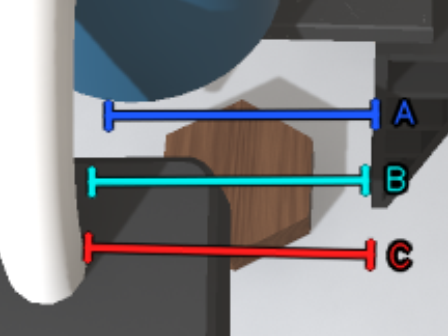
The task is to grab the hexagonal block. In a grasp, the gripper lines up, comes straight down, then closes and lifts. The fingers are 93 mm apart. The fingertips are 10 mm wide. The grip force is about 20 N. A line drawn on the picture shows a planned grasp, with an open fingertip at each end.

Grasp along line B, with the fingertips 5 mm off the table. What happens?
It's held firmly, and lifts cleanly.
